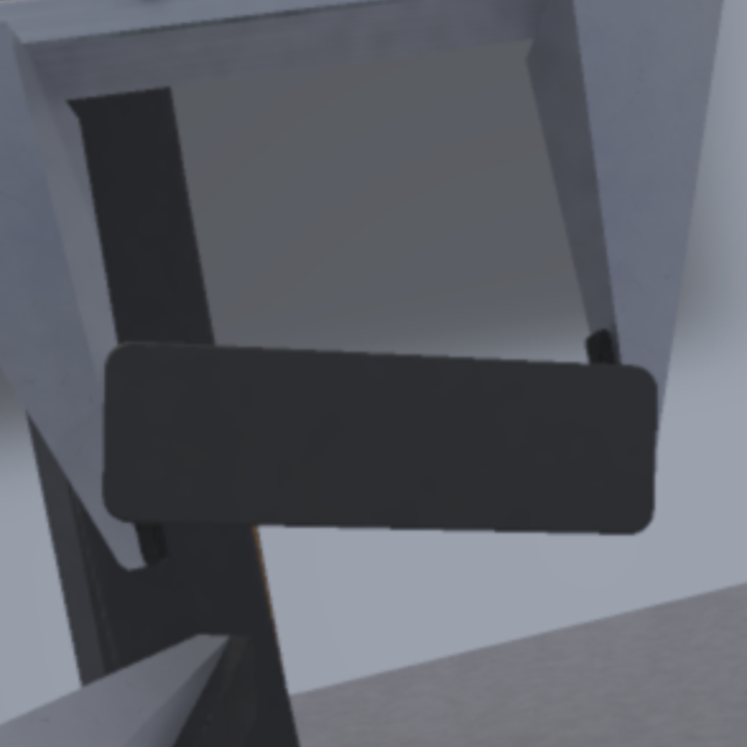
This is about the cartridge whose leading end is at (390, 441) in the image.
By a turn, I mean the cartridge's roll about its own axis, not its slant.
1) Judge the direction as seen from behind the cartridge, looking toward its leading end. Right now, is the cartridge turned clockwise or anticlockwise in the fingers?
Anticlockwise
